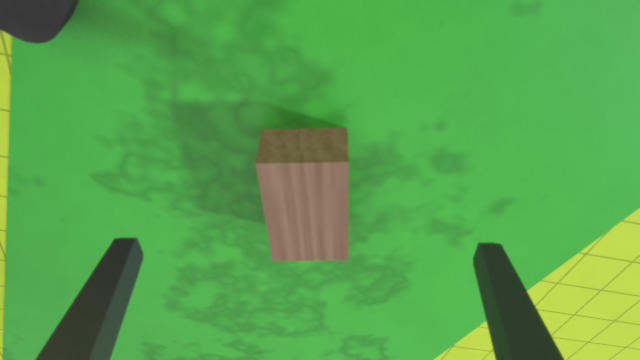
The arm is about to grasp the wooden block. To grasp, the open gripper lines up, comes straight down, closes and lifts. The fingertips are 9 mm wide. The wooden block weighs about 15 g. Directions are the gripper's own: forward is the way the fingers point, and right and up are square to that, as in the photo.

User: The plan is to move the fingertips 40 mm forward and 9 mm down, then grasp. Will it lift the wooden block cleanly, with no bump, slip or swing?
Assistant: Yes

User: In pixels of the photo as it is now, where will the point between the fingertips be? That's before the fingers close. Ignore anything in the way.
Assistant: [311, 170]

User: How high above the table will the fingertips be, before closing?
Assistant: 8 mm
